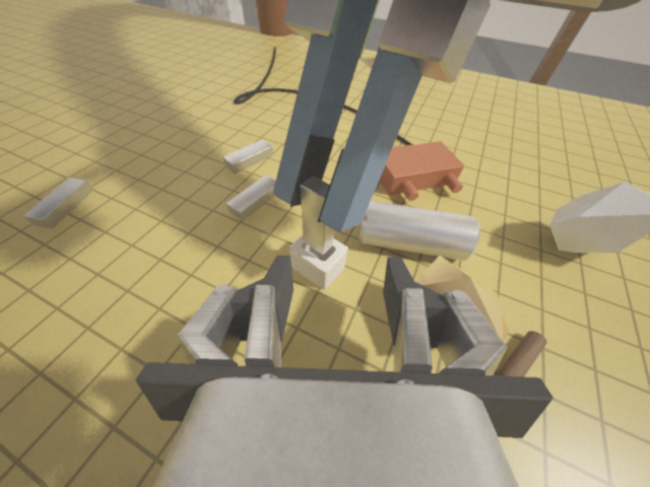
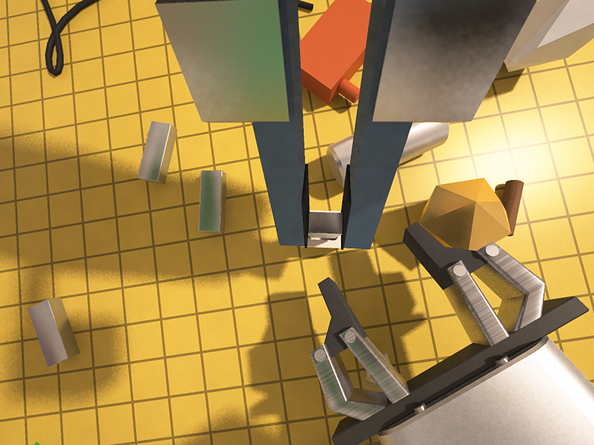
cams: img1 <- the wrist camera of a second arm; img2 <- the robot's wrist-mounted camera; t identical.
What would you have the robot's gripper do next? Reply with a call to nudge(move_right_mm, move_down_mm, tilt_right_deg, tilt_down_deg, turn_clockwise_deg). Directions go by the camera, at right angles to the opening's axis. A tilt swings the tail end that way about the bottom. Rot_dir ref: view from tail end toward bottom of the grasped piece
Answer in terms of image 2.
nudge(0.1, -0.7, 0, 0, 0)
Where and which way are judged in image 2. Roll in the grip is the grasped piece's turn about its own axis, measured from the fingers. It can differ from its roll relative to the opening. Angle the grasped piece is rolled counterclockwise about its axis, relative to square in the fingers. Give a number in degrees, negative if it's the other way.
0
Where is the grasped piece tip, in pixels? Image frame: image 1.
(317, 243)
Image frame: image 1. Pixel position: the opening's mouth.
(318, 247)
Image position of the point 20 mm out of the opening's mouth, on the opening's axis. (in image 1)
(319, 222)
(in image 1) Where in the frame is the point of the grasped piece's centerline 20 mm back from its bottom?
(318, 217)
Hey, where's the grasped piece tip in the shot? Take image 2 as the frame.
(322, 229)
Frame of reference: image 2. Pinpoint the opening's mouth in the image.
(322, 229)
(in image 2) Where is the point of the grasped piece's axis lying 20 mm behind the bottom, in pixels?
(324, 226)
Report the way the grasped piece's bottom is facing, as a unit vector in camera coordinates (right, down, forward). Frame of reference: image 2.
[0.06, 0.10, 0.99]
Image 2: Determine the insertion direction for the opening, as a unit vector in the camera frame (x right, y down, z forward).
[0.06, 0.10, 0.99]
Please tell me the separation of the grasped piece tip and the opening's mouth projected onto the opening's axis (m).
0.0045
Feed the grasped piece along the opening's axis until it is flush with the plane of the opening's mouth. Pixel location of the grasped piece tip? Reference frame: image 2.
(322, 230)
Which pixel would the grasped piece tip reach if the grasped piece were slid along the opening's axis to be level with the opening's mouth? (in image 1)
(317, 248)
